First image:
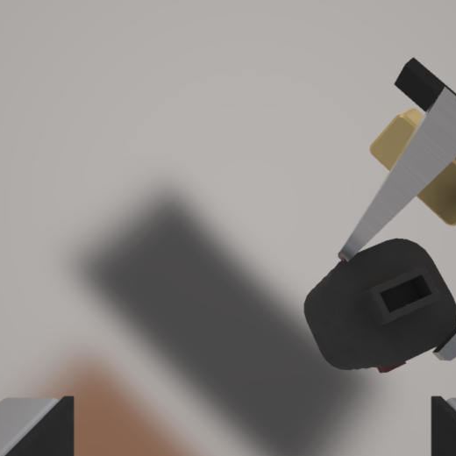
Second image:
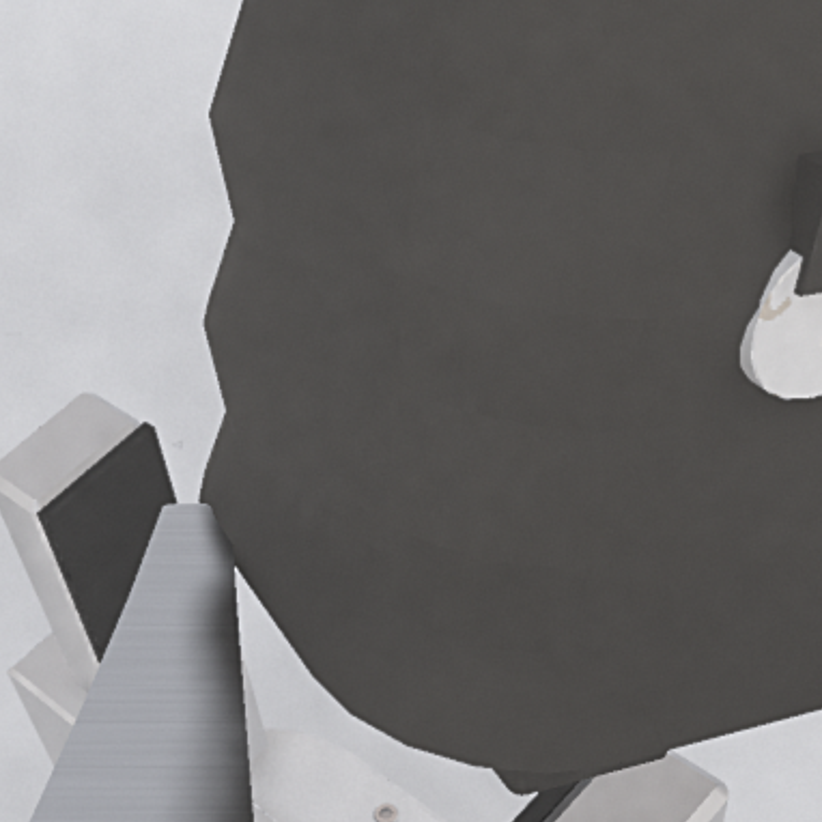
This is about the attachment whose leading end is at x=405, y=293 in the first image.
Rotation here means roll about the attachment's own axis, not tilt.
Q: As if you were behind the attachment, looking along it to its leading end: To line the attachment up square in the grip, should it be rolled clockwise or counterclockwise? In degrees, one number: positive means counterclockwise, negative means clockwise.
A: -20
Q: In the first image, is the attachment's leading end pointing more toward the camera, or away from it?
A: Toward
